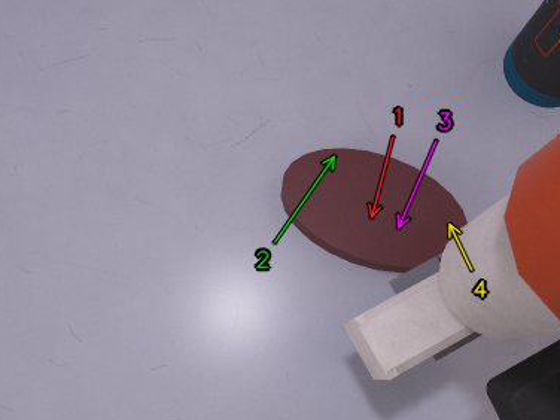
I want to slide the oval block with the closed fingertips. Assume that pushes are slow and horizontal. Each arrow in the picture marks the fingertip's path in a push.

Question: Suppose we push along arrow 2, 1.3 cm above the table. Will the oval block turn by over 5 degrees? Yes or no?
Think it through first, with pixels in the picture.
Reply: The push goes from [274, 242] to [334, 156].
In the picture, it goes mostly up.
The center of mass is at [371, 210].
The push's line passes left of the center of mass.
Pushing up, left of the center of mass, turns it clockwise.
Answer: Yes
